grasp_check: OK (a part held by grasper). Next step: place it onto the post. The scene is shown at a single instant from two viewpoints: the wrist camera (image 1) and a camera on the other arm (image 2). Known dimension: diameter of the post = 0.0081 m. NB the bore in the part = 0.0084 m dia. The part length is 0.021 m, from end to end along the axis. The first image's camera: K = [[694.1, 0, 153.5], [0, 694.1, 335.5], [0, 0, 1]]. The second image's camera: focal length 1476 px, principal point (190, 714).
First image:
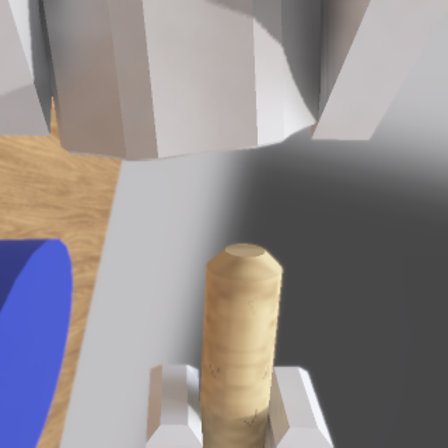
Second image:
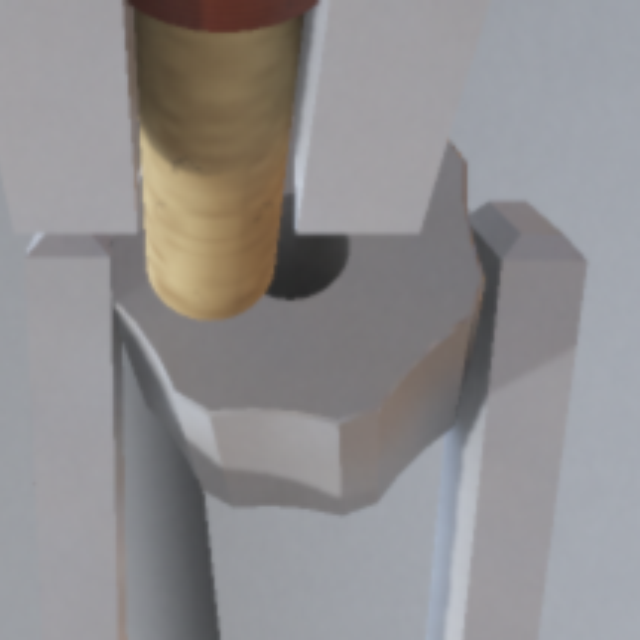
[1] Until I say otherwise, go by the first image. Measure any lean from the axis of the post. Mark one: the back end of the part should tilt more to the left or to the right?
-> right
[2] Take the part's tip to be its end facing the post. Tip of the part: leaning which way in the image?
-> Right
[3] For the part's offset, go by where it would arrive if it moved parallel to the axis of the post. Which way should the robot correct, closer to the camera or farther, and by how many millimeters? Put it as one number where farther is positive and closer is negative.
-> -7.5 mm
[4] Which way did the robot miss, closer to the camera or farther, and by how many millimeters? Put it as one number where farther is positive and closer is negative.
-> +7.5 mm
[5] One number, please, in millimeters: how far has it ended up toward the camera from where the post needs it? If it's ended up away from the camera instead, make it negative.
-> -7.5 mm
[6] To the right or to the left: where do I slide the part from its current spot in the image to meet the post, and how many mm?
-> To the right, 6.7 mm
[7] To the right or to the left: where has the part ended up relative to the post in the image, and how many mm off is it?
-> To the left, 6.7 mm
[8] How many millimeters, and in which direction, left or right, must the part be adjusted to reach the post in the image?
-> 6.7 mm, right
